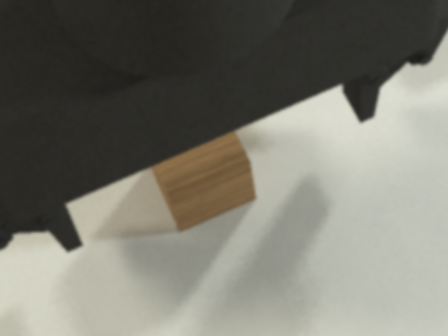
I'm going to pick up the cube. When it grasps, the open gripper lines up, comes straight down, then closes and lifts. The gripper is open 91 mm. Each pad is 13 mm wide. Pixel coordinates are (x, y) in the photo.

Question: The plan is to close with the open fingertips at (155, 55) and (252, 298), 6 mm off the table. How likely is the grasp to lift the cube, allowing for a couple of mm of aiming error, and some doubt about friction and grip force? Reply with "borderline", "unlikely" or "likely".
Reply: likely
